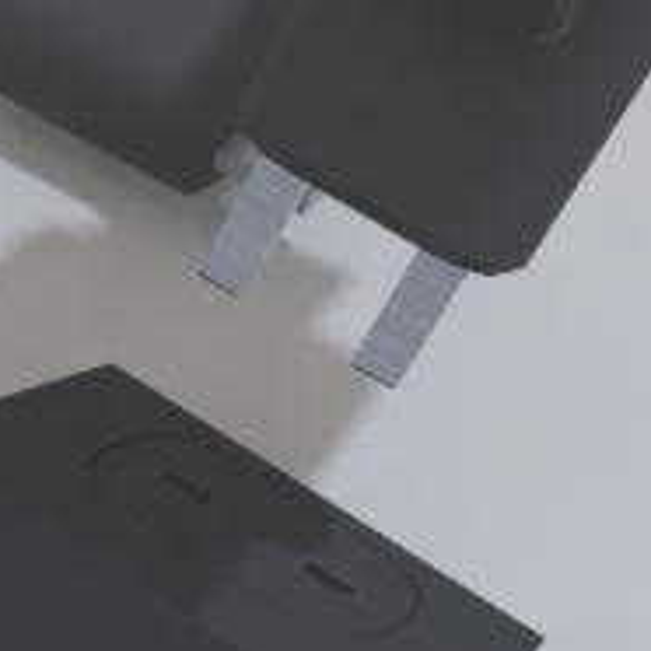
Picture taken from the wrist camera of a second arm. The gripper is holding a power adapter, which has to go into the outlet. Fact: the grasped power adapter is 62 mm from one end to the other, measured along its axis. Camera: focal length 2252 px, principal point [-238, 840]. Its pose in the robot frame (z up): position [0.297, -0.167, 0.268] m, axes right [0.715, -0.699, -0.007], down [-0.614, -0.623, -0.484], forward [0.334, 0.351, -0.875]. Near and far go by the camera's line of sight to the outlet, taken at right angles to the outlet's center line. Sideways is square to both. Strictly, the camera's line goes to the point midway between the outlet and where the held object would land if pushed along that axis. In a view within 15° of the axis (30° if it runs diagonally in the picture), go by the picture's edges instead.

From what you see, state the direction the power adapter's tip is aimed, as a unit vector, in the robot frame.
[-0.55, -0.01, -0.84]

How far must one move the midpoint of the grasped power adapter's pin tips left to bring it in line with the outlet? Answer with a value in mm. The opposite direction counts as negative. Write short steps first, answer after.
Tip at [296, 329], outlet at [257, 530]
Gap along the axis ≈ 24.6 mm
Pushed straight in, it lands at [206, 496]
Its miss has a component of 60.6 px left
Scale that way ≈ 7.8 px/mm
Offset = 60.6 / 7.8 = 7.8 mm
Final answer: -7.8

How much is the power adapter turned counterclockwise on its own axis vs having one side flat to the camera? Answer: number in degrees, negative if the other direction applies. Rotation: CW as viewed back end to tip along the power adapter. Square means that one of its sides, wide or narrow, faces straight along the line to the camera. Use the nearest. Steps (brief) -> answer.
Across its tip, its midline runs from [199, 271] to [395, 387]
Square to the camera, that would run from [196, 273] to [397, 384]
So it's rolled about 6° clockwise
Final answer: -6

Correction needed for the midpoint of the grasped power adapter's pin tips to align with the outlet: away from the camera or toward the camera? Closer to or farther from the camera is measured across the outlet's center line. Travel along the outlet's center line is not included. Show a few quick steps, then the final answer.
Tip at [296, 329], outlet at [257, 530]
Gap along the axis ≈ 24.6 mm
Pushed straight in, it lands at [206, 496]
Its miss has a component of 7.3 px away from the camera
Scale that way ≈ 2.86 px/mm
Offset = 7.3 / 2.86 = 2.6 mm
Final answer: toward

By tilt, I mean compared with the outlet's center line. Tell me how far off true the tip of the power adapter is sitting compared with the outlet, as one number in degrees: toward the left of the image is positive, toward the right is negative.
2°

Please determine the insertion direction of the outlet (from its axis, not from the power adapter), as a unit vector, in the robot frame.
[-0.53, -0.04, -0.85]

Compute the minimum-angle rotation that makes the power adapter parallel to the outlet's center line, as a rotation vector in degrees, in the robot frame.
[-2, -1, 1]

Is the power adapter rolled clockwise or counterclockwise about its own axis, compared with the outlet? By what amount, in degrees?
counterclockwise, 9°

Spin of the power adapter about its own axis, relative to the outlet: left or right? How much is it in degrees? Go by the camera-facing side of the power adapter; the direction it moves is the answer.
right, 9°

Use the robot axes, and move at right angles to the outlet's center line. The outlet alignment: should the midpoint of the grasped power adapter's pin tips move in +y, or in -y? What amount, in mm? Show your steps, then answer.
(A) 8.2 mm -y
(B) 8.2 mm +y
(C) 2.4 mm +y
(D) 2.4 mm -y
Move right ≈ 7.8 mm, along [0.29, -0.95, -0.14]
Move away from the camera ≈ -2.6 mm, along [0.80, 0.32, -0.51]
y: 7.8 × -0.95 + -2.6 × 0.32 = -8.2 mm
Final answer: A

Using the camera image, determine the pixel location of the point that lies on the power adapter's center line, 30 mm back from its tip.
[428, 105]

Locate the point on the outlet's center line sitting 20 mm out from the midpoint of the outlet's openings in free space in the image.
[332, 395]

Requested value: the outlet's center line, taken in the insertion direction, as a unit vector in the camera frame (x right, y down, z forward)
[-0.34, 0.76, 0.55]

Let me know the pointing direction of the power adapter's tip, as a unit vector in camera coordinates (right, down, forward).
[-0.38, 0.75, 0.55]

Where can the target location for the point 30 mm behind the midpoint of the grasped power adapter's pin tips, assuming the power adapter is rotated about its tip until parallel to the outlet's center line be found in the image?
[419, 100]
